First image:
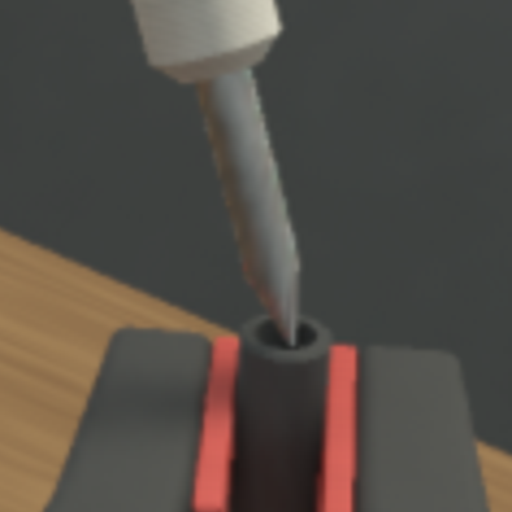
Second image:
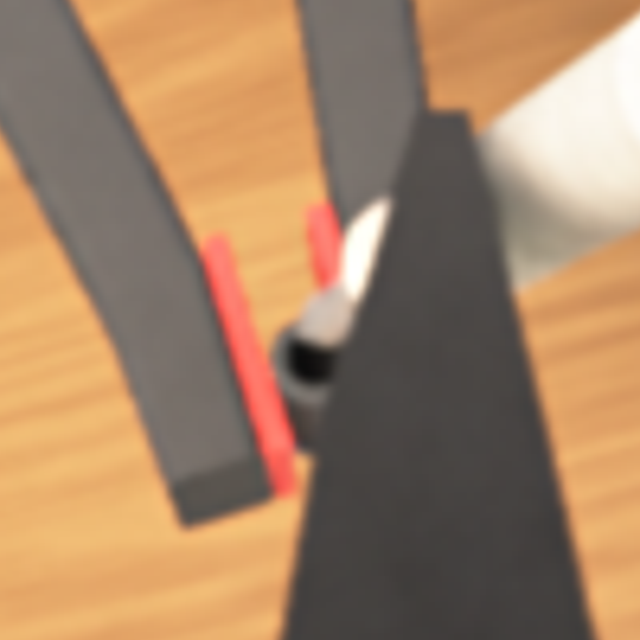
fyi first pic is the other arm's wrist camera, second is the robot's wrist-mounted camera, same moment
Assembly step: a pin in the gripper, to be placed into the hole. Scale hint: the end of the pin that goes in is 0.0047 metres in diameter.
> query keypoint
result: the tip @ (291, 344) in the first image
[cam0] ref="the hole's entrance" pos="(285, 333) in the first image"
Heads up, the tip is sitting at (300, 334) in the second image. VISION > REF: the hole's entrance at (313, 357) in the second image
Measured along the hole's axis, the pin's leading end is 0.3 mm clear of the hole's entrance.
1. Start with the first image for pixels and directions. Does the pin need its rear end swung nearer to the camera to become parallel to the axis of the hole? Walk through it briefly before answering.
If it were straight, the pin would be seen about 61° from end-on
It's seen about 72° from end-on
Its rear end leans 72 - 61 = 11° further from the camera, so its tip points nearer to the camera
Final answer: yes

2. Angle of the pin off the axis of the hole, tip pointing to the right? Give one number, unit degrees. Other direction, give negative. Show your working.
Tip at (291, 344)
20 mm back along its center line: (234, 121)
If it were straight, that would be at (308, 127)
The difference has a component of 76.1 px to the left
At about 12.21 px/mm, that's 76.1 / 12.21 = 6.2 mm
Its rear end leans asin(6.2 / 20) = 18° that way, so its tip points to the right
Final answer: 18

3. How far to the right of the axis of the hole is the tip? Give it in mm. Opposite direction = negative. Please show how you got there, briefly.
Tip at (291, 344), hole at (285, 333)
Gap along the axis ≈ 0.3 mm
Pushed straight in, it lands at (291, 347)
Its miss has a component of 6.7 px to the right
Scale that way ≈ 11.45 px/mm
Offset = 6.7 / 11.45 = 0.6 mm
Final answer: 0.6

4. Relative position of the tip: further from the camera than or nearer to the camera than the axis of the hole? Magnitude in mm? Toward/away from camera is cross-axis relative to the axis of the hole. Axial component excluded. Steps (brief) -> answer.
The first image: tip at (291, 344), hole at (285, 333)
The second image: tip at (300, 334), hole at (313, 357)
Let g be the gap along the axis, d the offset away from the first image's camera, and s the offset to the right in the first image
s ≈ 0.6 mm
In the first image it looks -0.9 mm out along the axis: 0.87 g + 0.48 d = -0.9
In the second image it looks 2.1 mm out along the axis: 0.27 g - 0.93 d - 0.24 s = 2.1
Solving: g = 0.3 mm, d = -2.3 mm
Final answer: nearer, 2.3 mm

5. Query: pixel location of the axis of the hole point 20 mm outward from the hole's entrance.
(302, 119)

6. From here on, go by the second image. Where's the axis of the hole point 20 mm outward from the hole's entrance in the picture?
(310, 289)

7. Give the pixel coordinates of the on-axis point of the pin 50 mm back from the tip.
(538, 189)

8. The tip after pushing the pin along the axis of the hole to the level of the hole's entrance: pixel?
(300, 335)

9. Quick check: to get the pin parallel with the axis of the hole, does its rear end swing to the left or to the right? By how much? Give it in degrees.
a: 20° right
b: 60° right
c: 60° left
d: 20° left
d

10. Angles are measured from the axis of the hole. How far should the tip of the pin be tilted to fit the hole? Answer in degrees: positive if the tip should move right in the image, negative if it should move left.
+20°
